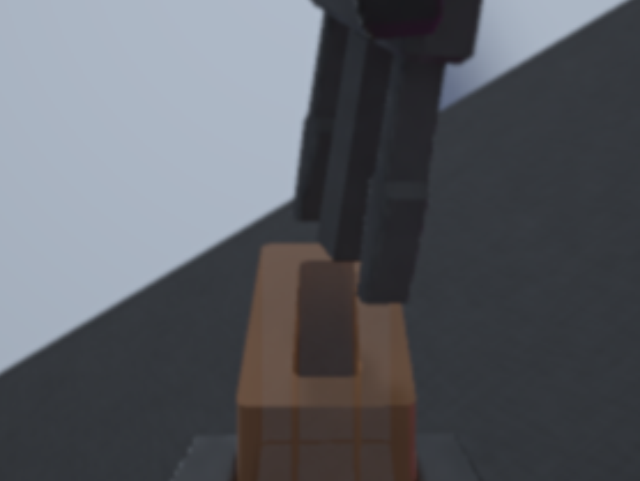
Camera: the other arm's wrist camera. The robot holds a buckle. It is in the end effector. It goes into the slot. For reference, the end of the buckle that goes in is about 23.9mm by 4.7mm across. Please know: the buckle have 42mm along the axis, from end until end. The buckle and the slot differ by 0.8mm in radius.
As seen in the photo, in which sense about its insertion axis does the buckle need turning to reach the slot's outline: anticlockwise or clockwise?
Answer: clockwise
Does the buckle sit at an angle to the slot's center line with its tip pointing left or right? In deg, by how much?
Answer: left, 8.5°
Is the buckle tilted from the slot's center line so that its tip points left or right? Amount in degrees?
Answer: left, 8.5°
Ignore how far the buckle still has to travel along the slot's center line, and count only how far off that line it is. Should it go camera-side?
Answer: Yes.
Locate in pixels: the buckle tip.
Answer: [344, 254]
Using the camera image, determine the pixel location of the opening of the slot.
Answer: [326, 311]
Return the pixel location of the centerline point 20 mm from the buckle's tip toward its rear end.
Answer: [375, 63]
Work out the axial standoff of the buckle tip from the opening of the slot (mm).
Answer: 5.3 mm
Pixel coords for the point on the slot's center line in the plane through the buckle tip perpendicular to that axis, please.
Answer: [326, 260]
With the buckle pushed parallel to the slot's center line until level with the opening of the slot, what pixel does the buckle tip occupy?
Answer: [344, 304]
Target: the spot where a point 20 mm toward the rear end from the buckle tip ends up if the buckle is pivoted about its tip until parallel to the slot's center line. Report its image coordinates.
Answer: [345, 61]
